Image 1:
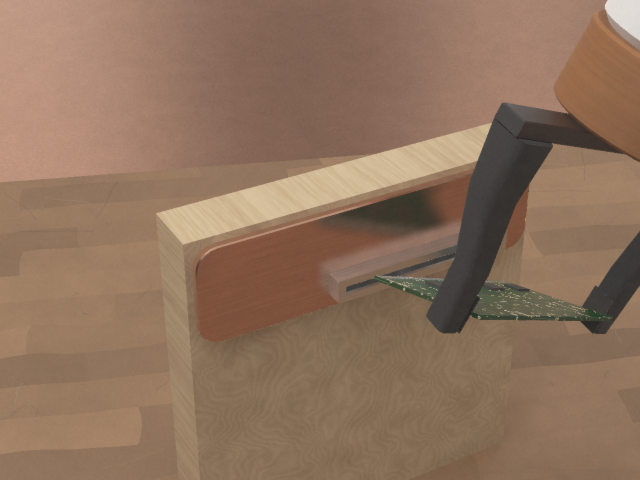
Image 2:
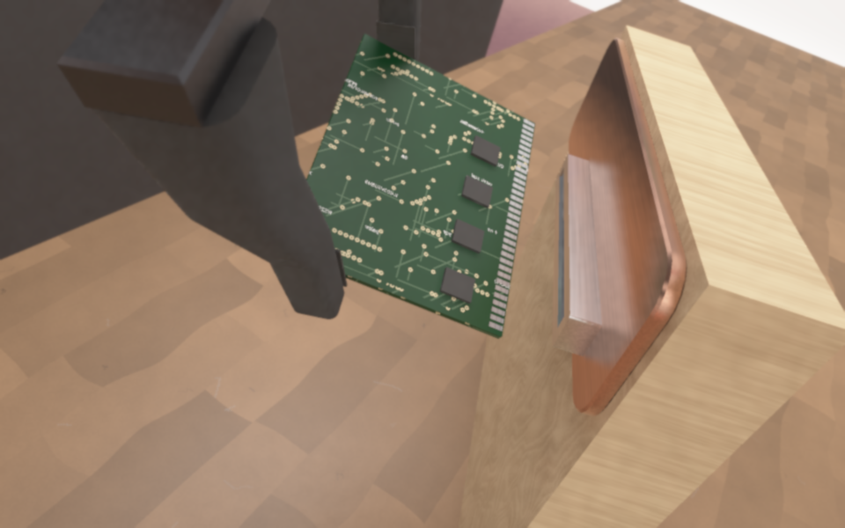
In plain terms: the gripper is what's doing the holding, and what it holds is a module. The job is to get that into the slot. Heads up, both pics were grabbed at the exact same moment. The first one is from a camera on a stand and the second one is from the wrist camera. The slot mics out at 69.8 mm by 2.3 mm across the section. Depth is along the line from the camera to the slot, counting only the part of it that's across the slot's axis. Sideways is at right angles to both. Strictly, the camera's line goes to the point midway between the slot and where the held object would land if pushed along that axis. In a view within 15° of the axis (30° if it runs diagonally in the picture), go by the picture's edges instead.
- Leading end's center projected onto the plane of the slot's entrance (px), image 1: (425, 265)
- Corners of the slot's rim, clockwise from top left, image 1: (348, 287), (497, 240), (497, 244), (348, 292)
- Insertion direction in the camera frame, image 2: [0.95, 0.31, 0.01]
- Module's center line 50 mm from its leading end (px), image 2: (343, 137)
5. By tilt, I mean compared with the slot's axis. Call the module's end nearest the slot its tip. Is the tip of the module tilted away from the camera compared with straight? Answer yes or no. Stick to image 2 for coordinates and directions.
yes
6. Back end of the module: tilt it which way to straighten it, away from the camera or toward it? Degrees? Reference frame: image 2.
Away from the camera, 15°
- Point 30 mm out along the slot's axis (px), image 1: (469, 304)
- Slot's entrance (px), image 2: (561, 233)
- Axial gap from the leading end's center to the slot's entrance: 11.7 mm
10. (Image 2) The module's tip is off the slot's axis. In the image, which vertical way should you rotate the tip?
Up
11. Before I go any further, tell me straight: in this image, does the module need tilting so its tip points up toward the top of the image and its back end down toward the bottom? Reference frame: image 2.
Yes
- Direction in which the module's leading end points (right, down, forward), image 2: [0.89, 0.37, 0.27]
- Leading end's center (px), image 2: (519, 219)
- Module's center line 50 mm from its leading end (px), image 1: (539, 315)
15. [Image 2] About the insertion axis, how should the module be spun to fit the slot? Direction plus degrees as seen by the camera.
CCW 22°
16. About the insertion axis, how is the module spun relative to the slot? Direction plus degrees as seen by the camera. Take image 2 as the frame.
CW 22°
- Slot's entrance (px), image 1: (425, 265)
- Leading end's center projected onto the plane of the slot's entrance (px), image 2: (561, 233)
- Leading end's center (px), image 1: (442, 280)
